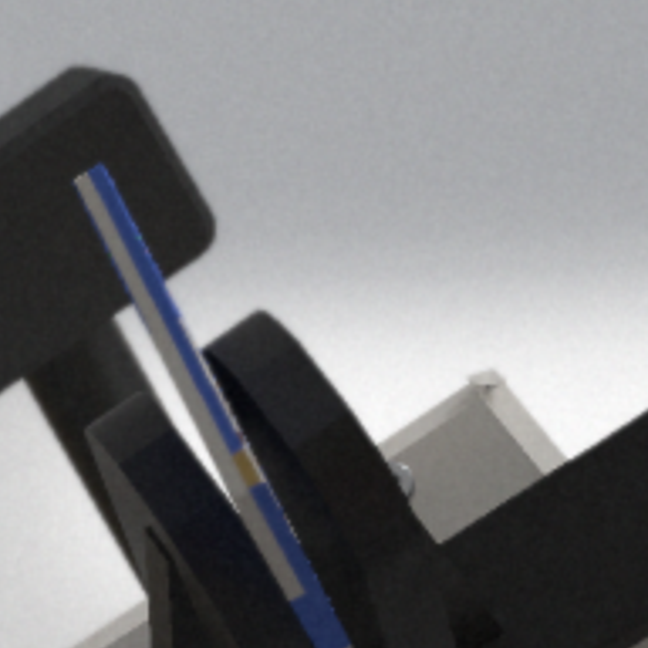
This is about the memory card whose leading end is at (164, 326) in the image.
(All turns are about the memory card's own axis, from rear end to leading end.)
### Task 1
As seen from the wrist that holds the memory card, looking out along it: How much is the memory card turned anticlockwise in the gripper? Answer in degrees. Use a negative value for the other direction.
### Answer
9
